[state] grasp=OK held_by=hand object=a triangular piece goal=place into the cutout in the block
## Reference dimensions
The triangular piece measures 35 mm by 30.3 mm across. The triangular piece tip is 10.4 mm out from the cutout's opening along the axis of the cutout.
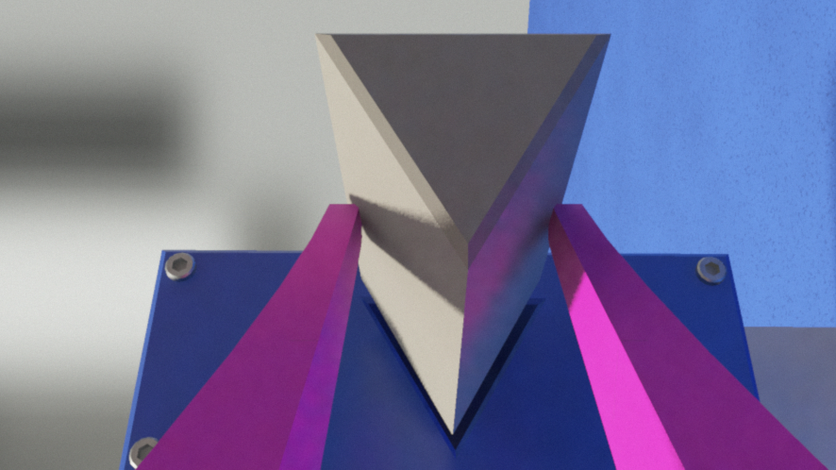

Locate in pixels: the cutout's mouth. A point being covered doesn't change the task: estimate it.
[454, 347]
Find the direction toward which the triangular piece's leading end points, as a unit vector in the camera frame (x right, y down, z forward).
[0.00, 0.45, 0.89]
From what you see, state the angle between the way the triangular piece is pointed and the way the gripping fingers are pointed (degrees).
46.7°
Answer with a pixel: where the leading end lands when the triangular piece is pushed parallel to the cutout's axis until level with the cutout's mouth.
[449, 351]
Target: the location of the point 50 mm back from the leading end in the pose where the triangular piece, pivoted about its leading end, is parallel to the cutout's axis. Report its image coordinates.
[463, 183]
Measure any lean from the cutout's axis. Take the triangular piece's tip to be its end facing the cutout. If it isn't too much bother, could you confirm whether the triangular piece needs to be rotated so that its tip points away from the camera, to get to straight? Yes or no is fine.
No
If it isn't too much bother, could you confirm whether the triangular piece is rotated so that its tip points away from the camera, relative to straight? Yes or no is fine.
Yes
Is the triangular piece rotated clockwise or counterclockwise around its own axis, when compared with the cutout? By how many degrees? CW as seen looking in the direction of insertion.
0.0°
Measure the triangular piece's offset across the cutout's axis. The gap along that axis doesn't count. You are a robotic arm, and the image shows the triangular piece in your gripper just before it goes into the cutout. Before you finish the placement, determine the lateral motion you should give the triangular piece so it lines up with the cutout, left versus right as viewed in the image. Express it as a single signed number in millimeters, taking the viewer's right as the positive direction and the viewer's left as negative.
+0.9 mm
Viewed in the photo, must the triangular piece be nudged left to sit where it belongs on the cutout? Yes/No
No
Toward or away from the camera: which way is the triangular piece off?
Toward the camera
